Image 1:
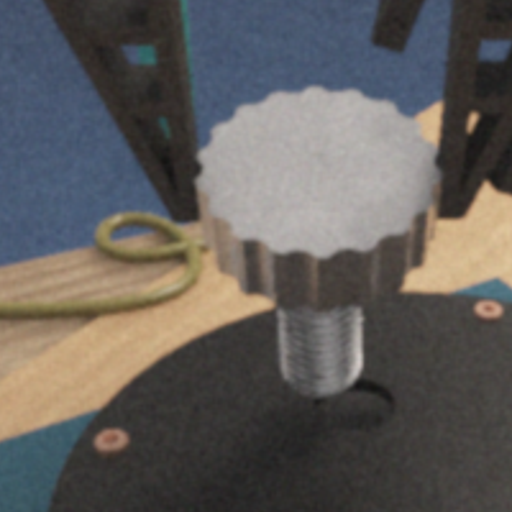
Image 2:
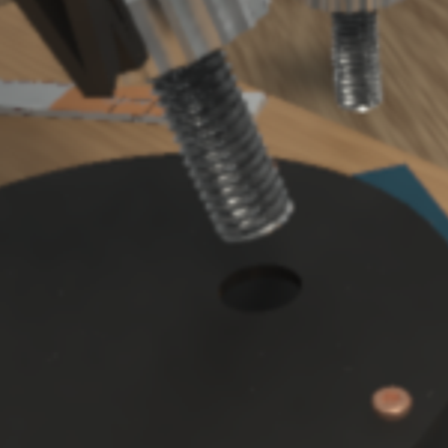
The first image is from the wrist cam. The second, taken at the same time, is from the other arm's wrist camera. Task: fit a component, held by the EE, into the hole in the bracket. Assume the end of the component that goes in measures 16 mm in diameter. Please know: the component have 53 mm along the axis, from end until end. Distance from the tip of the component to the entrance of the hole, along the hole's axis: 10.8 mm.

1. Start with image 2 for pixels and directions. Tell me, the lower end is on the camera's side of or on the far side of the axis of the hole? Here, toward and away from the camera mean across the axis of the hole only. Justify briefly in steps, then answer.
Image 2: lower end at [256, 222], hole at [260, 287]
Image 1: lower end at [320, 365], hole at [354, 403]
Let g be the gap along the axis, d the offset away from image 2's camera, and s the offset to the right in image 2
s ≈ 0.8 mm
In image 2 it looks 12.9 mm out along the axis: 0.83 g + 0.56 d = 12.9
In image 1 it looks -6.7 mm across the axis (right is positive): -0.93 d - 0.37 s = -6.7
Solving: g = 10.9 mm, d = 6.9 mm
So: far side
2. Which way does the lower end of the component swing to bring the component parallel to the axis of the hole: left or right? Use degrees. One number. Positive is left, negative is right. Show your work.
Lower end at [256, 222]
30 mm back along its center line: [195, 88]
If it were straight, that would be at [240, 83]
The difference has a component of 45.6 px left
At about 5.42 px/mm, that's 45.6 / 5.42 = 8.4 mm
Its top leans asin(8.4 / 30) = 16° that way, so its lower end points right
So: 16
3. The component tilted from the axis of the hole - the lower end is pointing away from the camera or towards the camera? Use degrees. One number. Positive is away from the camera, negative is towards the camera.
-6
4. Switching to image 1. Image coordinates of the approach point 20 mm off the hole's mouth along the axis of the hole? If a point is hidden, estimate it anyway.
[355, 322]
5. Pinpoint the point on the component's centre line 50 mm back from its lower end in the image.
[318, 179]
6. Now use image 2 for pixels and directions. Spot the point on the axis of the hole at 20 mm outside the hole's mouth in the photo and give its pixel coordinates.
[249, 199]
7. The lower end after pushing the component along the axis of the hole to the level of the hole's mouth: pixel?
[262, 268]
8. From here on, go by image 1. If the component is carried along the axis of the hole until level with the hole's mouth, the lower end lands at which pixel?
[321, 408]
